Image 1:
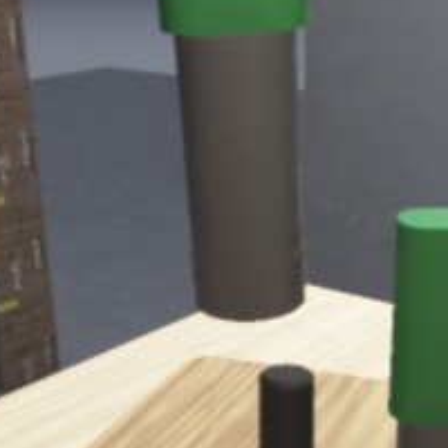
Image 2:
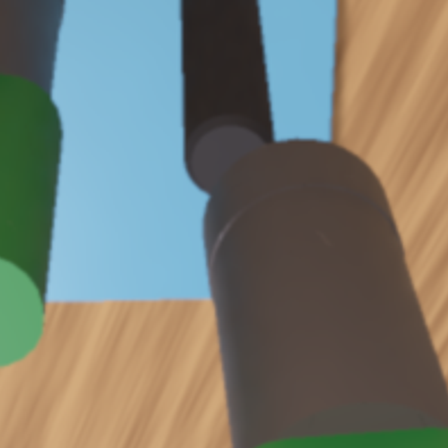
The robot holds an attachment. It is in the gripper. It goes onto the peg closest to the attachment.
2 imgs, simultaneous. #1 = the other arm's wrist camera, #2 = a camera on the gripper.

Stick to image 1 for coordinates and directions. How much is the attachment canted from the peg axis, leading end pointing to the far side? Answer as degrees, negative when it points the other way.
3

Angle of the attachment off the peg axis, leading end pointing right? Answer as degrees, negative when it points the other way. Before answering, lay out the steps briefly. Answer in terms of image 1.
Leading end at [250, 300]
50 mm back along its center line: [235, 33]
If it were straight, that would be at [246, 30]
The difference has a component of 11.1 px left
At about 5.67 px/mm, that's 11.1 / 5.67 = 2.0 mm
Its back end leans asin(2.0 / 50) = 2° that way, so its leading end points right
Answer: 2

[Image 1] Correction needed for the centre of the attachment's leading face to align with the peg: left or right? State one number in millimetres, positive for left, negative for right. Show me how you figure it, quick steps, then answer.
Leading end at [250, 300], peg at [286, 372]
Gap along the axis ≈ 15.7 mm
Pushed straight on, it lands at [252, 373]
Its miss has a component of 34.7 px left
Scale that way ≈ 4.83 px/mm
Offset = 34.7 / 4.83 = 7.2 mm
Answer: -7.2

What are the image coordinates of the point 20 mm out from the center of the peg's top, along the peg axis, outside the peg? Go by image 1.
[286, 278]

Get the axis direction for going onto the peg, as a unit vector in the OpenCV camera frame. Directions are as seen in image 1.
[0.00, 0.87, 0.48]

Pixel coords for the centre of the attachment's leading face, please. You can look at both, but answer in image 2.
[296, 225]

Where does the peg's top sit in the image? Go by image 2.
[230, 162]

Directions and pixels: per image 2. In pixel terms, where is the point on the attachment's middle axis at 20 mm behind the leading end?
[316, 316]

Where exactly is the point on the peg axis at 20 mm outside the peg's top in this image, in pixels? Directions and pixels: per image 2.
[236, 248]

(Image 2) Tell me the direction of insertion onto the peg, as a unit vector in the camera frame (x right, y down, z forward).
[-0.06, -0.68, 0.73]

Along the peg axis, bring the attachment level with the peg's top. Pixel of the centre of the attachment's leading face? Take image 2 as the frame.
[287, 158]

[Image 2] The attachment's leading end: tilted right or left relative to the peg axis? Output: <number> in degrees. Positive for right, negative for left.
-3

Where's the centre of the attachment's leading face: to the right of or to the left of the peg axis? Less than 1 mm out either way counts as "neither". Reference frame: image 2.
Right

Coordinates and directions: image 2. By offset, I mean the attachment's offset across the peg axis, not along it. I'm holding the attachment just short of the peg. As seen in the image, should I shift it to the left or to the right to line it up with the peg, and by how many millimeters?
To the left, 7.2 mm
